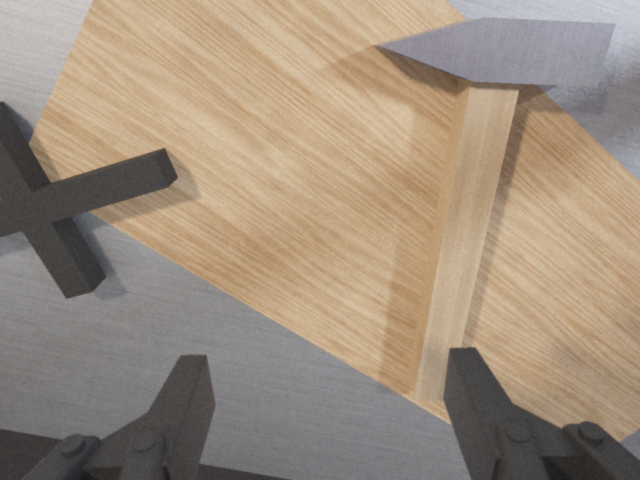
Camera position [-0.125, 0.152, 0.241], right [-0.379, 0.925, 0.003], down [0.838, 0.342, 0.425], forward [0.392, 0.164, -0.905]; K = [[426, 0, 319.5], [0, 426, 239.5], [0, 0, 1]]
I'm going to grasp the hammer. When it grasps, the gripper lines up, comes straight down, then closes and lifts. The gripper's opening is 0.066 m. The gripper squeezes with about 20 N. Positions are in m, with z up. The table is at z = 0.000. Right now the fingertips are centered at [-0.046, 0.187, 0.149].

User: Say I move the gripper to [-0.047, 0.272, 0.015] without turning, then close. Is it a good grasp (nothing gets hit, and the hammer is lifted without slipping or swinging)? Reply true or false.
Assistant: false

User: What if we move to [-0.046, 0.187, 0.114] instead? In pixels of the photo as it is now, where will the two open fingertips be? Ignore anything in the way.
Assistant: [233, 309] and [419, 304]

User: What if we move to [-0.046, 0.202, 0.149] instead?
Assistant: [260, 395] and [490, 390]

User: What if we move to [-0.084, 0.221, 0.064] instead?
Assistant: [352, 203] and [502, 199]

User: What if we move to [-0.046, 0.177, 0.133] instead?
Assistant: [190, 334] and [402, 329]

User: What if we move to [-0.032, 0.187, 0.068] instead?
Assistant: [242, 277] and [383, 273]

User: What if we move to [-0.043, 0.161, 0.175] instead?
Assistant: [63, 443] and [366, 436]

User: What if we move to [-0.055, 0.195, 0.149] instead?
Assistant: [248, 366] and [487, 360]
